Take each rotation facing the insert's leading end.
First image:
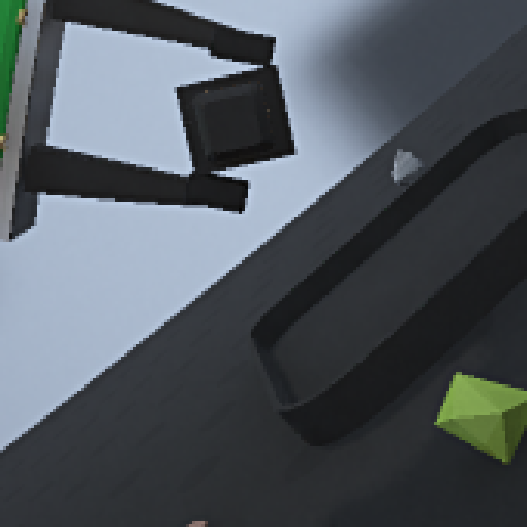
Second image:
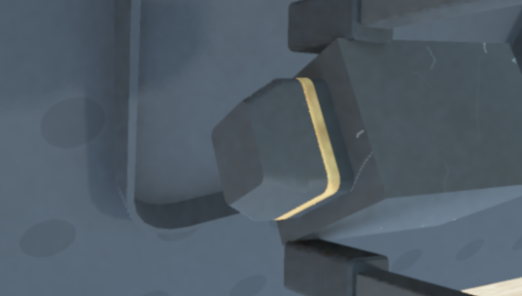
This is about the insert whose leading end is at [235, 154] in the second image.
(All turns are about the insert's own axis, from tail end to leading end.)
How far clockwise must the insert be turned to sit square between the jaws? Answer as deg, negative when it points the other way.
23
